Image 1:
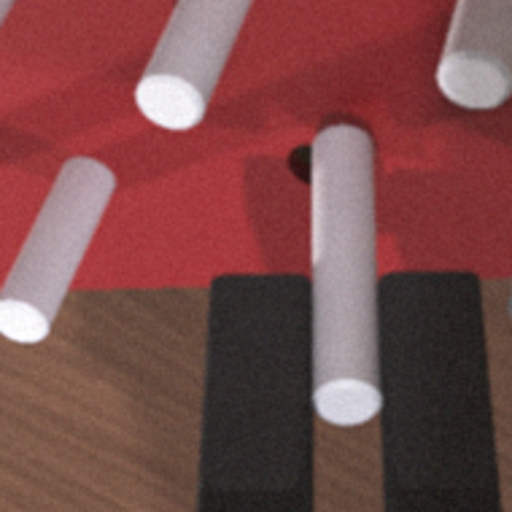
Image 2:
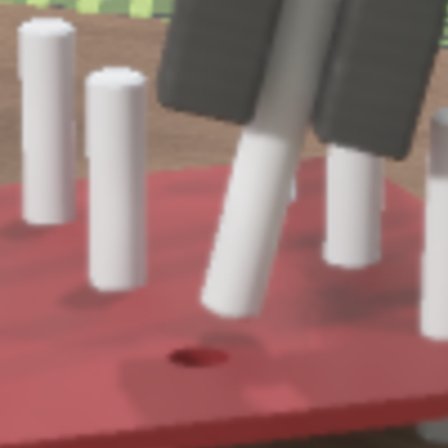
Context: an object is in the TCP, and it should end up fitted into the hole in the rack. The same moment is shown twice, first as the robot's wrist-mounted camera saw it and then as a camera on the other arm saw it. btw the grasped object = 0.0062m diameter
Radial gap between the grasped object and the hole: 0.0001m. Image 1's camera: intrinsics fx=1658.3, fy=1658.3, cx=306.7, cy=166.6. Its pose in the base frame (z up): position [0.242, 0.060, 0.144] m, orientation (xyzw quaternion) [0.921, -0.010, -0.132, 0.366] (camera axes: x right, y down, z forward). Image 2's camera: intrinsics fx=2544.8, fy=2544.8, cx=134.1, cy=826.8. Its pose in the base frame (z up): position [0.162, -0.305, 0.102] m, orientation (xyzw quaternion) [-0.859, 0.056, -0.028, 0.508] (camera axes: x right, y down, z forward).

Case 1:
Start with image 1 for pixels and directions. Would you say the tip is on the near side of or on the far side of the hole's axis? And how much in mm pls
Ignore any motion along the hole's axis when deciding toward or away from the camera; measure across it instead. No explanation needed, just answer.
7.1 mm to the near side

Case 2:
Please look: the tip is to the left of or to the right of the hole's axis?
Right

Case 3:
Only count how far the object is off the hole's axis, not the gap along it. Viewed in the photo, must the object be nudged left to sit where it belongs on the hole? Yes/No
Yes

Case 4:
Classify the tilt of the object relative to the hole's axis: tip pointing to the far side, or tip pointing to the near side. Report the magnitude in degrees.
3.2° to the far side

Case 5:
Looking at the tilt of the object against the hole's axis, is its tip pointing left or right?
Left
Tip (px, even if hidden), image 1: (342, 144)
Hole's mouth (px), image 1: (316, 165)
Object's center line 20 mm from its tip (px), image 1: (344, 289)
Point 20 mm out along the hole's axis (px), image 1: (269, 302)
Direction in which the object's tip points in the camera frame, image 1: [0.00, -0.69, 0.72]
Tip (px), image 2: (229, 310)
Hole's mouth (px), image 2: (198, 357)
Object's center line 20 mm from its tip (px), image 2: (278, 118)
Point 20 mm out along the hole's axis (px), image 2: (198, 159)
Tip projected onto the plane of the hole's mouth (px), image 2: (229, 336)
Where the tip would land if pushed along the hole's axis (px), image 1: (348, 126)
